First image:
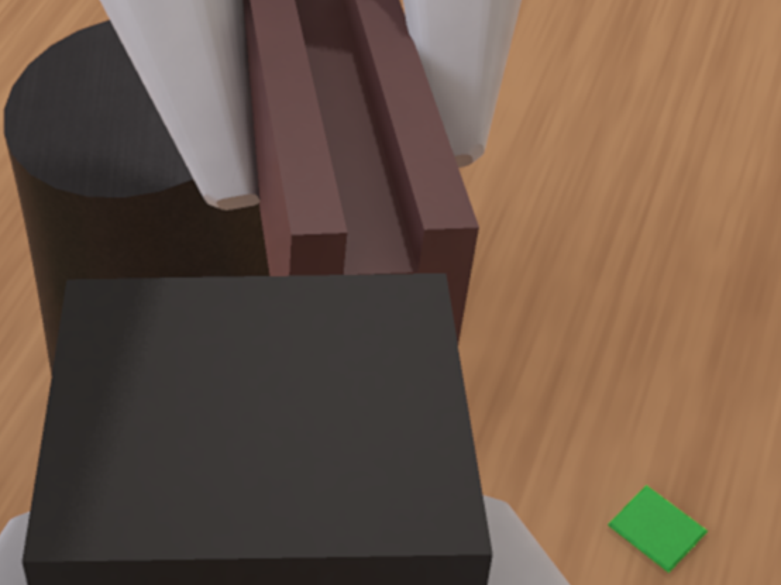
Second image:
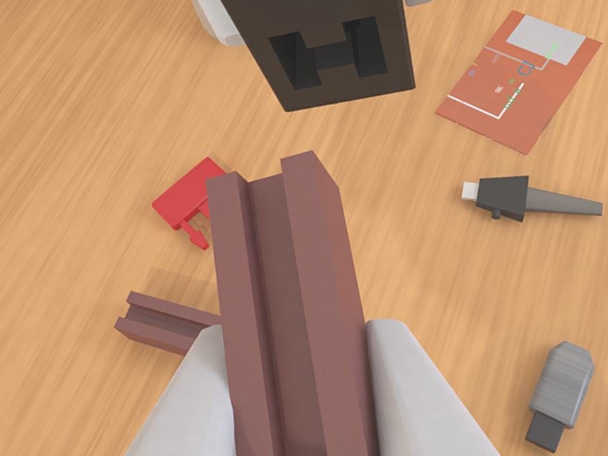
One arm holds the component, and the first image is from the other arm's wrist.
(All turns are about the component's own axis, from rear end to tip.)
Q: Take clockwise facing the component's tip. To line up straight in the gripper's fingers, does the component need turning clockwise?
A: no
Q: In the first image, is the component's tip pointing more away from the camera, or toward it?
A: toward
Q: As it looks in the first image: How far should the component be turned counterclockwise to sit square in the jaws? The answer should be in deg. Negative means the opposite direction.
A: 16.0
